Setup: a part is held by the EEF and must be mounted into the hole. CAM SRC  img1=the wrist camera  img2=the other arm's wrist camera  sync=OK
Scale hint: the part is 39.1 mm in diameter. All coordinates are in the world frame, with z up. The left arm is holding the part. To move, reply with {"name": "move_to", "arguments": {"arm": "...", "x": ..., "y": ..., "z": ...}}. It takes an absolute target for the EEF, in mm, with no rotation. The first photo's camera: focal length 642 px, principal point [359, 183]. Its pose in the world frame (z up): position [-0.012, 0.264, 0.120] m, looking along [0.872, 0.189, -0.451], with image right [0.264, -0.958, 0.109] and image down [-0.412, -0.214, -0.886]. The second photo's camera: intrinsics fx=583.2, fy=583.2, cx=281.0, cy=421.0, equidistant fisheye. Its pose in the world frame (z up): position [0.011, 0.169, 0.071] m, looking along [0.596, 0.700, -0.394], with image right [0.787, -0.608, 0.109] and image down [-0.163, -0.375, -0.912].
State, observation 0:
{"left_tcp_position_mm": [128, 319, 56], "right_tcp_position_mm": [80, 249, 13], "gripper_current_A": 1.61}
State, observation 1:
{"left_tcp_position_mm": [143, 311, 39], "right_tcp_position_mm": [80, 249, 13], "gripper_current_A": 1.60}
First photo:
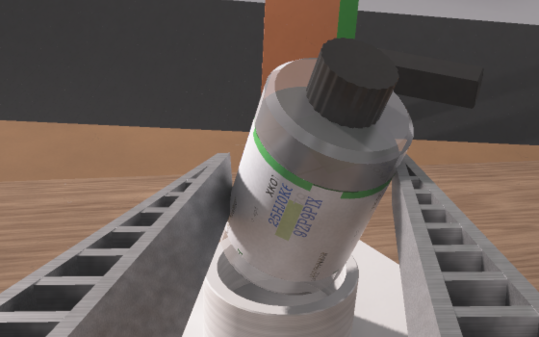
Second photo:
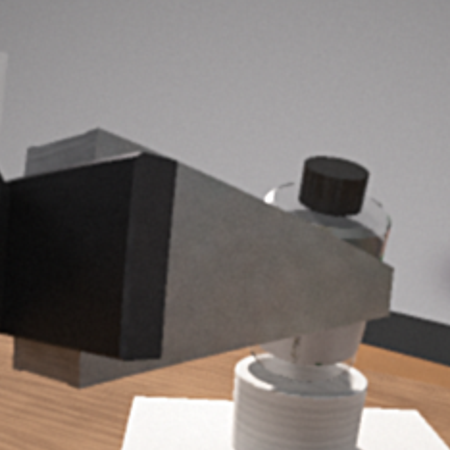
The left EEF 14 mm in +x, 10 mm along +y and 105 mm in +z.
{"name": "move_to", "arguments": {"arm": "left", "x": 157, "y": 321, "z": 144}}
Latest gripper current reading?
1.60 A
